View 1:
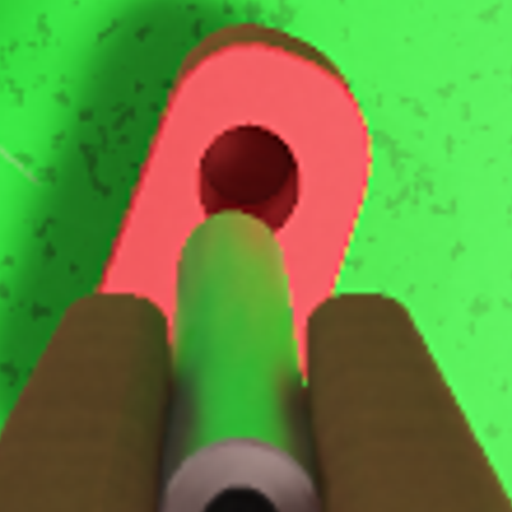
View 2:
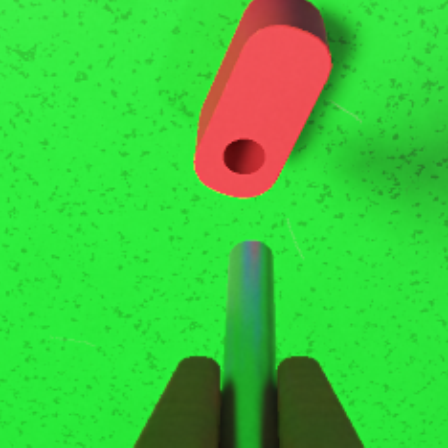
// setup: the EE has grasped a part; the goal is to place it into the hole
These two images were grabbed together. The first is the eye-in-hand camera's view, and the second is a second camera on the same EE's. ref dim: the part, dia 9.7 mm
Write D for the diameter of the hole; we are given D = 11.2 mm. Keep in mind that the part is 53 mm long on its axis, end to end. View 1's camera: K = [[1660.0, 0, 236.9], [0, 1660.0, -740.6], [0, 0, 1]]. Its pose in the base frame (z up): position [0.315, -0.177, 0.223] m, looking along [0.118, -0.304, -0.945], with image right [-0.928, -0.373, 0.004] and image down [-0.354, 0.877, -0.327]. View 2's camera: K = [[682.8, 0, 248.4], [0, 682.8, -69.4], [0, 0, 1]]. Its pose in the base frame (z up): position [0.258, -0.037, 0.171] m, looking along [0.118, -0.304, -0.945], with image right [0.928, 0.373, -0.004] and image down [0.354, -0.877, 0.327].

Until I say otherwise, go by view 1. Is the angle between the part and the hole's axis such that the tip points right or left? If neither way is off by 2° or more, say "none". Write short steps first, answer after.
Tip at (231,273)
30 mm back along its center line: (235,393)
If it were straight, that would be at (231,379)
The difference has a component of 3.7 px right
At about 14.13 px/mm, that's 3.7 / 14.13 = 0.3 mm
Its back end leans asin(0.3 / 30) = 1° that way, so its tip points left
So: none
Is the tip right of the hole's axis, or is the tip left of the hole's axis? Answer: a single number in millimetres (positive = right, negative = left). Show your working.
Tip at (231,273), hole at (248,182)
Gap along the axis ≈ 35.2 mm
Pushed straight in, it lands at (231,191)
Its miss has a component of 17.5 px left
Scale that way ≈ 9.25 px/mm
Offset = 17.5 / 9.25 = 1.9 mm
So: -1.9
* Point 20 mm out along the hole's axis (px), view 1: (250,223)
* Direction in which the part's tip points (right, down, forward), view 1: [-0.01, 0.30, 0.95]
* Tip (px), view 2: (251,258)
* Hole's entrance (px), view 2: (244,156)
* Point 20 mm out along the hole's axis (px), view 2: (243,211)
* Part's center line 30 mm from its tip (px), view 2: (249,390)
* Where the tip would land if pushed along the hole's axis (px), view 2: (251,153)
